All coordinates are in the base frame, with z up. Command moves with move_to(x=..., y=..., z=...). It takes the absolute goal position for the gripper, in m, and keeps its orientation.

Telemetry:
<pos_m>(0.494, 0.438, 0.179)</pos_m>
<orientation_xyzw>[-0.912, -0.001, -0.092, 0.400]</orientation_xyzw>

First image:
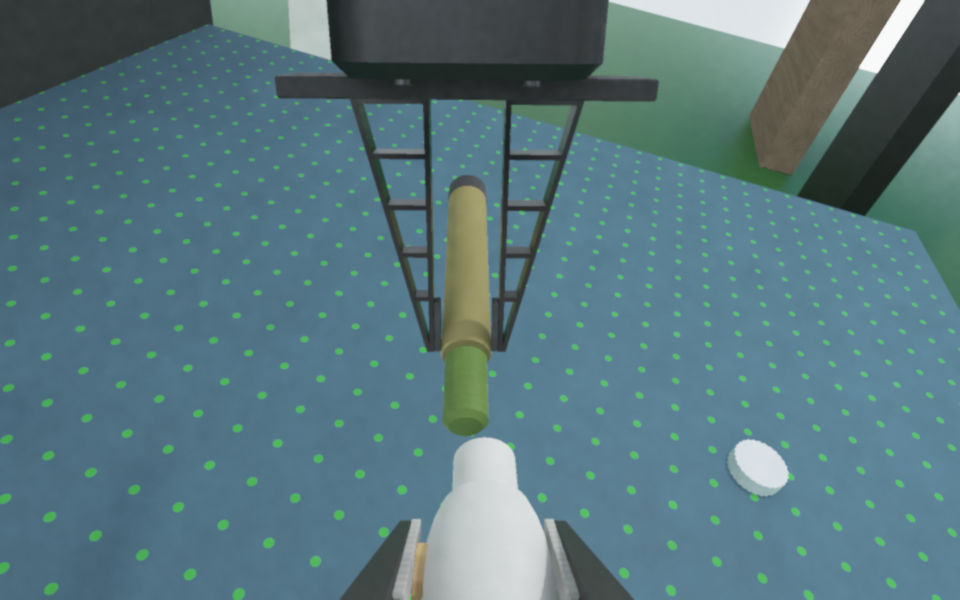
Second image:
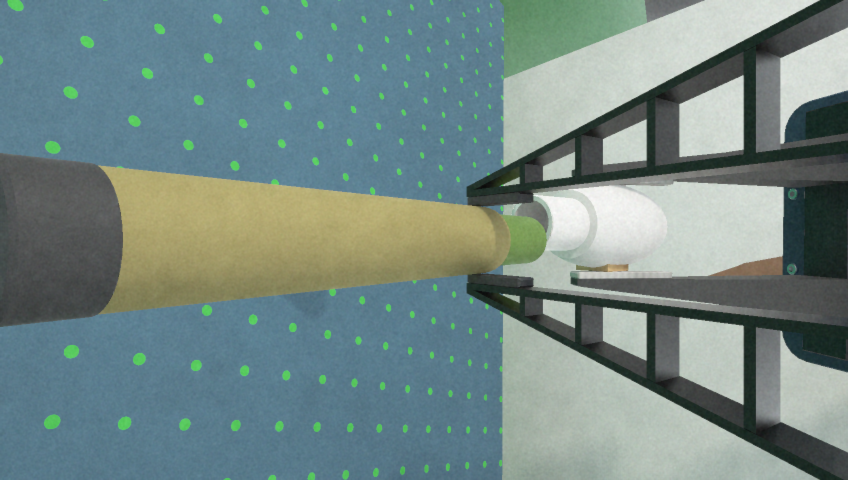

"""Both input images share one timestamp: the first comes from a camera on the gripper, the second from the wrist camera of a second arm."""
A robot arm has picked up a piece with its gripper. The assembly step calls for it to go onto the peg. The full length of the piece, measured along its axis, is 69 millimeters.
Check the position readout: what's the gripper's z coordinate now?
0.179 m
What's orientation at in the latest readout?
[-0.912, -0.001, -0.092, 0.400]
